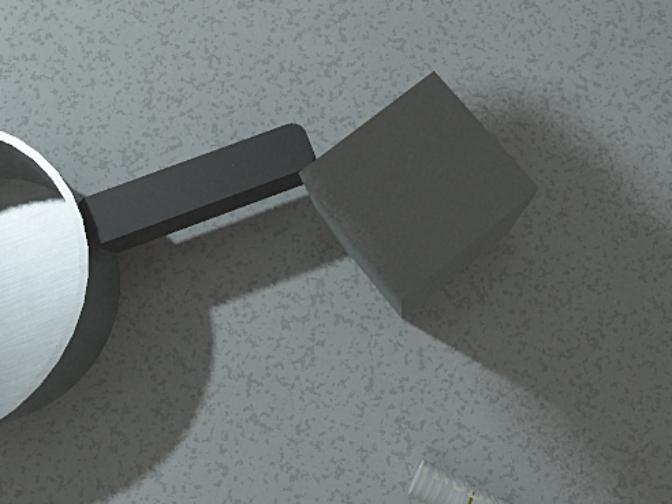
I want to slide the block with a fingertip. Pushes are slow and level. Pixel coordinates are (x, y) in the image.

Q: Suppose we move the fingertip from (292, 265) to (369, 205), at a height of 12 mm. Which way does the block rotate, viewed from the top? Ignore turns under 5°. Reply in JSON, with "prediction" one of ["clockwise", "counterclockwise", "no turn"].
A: {"prediction": "clockwise"}
